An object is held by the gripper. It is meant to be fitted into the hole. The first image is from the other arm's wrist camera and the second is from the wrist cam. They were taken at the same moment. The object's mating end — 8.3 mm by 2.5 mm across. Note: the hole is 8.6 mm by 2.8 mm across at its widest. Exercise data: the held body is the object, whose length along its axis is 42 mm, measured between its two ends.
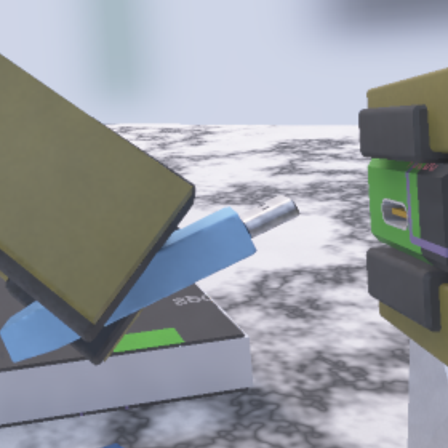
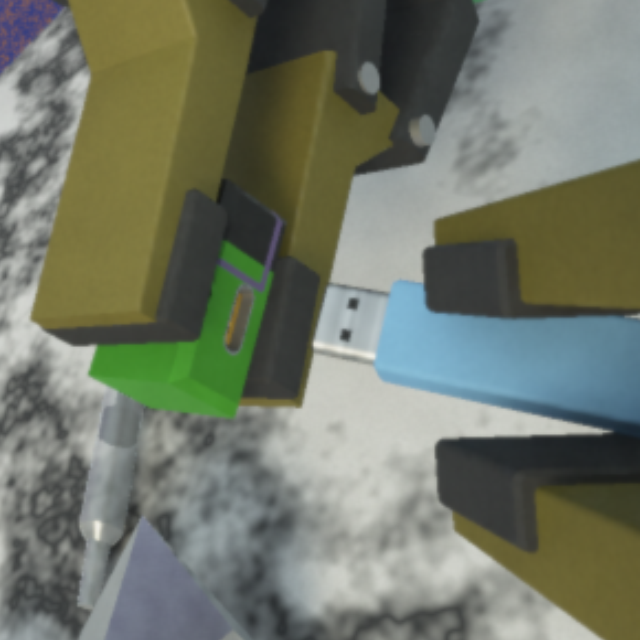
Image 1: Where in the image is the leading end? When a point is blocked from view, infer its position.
(291, 204)

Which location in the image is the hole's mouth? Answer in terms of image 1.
(394, 213)

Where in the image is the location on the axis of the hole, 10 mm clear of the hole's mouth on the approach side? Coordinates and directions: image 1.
(314, 214)

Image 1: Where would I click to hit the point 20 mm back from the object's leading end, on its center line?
(154, 270)

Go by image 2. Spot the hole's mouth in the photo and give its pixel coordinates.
(239, 318)

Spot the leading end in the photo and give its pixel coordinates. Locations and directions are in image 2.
(320, 317)

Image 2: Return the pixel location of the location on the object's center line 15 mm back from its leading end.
(467, 345)

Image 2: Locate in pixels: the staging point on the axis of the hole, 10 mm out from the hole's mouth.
(306, 320)

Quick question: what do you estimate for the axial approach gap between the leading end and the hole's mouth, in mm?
13 mm

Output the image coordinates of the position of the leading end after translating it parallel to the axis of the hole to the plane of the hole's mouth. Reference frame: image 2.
(231, 316)

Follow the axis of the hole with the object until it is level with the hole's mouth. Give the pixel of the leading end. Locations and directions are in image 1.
(393, 202)

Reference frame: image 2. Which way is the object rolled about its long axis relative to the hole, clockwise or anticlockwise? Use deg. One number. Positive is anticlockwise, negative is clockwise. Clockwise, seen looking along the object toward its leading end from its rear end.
+1

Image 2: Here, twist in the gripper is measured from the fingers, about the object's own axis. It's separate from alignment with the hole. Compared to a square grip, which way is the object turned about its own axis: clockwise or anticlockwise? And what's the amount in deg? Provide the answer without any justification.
Clockwise, 22°

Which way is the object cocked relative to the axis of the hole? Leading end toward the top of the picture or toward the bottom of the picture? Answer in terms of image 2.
Up

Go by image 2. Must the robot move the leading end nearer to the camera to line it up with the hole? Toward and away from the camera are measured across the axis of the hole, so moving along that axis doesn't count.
No

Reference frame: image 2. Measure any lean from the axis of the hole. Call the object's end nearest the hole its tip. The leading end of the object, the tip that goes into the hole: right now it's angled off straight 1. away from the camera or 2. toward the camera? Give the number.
2

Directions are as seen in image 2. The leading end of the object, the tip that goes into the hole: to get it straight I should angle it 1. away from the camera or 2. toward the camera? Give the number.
1
